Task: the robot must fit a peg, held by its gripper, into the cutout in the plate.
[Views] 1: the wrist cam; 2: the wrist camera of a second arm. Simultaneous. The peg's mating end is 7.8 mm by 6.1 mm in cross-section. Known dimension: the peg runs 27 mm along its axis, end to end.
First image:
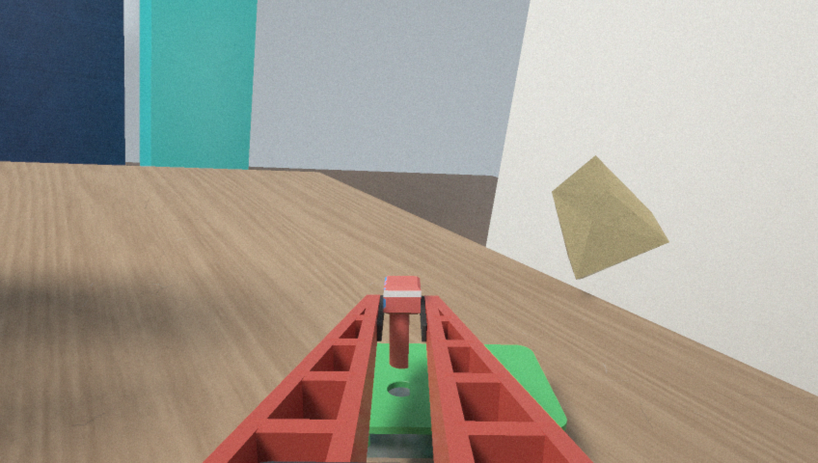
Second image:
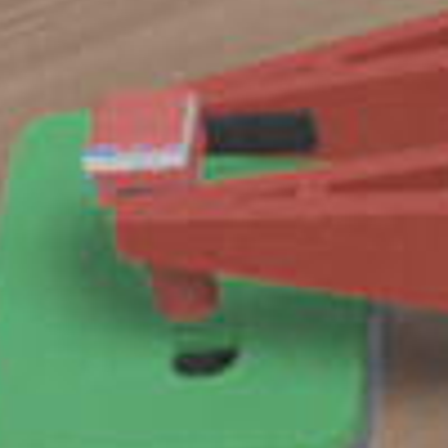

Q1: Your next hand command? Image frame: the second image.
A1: It's lined up and straight, so push it straight in.
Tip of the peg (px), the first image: (401, 362)
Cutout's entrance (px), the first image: (401, 388)
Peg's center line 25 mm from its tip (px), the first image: (402, 288)
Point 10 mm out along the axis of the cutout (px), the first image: (401, 360)
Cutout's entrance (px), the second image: (203, 352)
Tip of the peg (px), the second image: (187, 297)
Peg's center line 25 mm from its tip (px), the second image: (140, 132)
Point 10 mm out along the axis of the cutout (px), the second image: (186, 292)
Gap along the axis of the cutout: 9.2 mm
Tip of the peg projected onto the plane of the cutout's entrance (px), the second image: (203, 352)
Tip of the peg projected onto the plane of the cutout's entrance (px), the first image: (401, 388)
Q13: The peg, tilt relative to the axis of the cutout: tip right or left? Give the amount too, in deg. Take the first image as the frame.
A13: 0.0°
